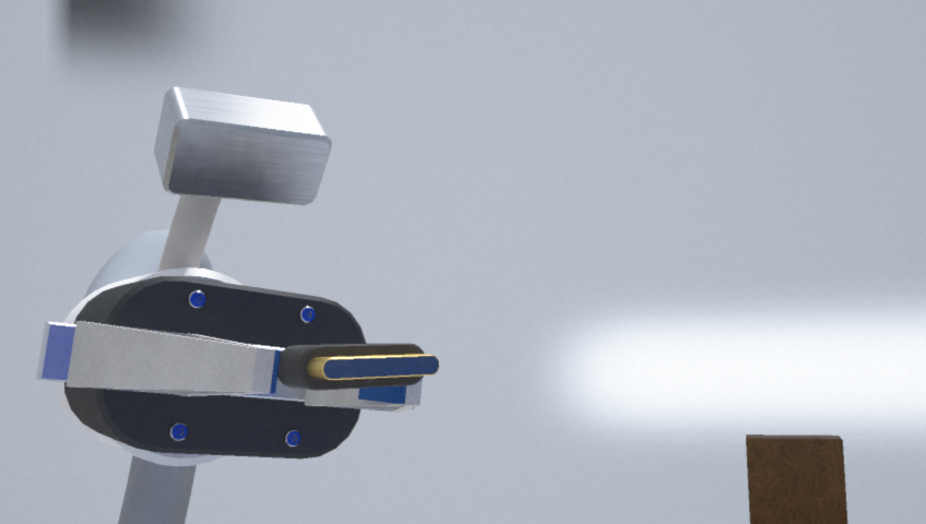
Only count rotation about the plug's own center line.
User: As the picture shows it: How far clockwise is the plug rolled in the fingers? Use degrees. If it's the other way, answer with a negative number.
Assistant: -7
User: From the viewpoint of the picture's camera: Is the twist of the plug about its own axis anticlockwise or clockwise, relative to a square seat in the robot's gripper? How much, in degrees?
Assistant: Anticlockwise, 7°
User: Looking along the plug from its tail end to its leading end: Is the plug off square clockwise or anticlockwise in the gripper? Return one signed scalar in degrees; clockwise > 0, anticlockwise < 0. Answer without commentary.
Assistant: 7
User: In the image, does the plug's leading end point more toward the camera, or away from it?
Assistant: Toward
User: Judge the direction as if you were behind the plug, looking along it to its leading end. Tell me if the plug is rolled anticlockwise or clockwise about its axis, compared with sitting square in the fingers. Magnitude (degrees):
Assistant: Clockwise, 7°
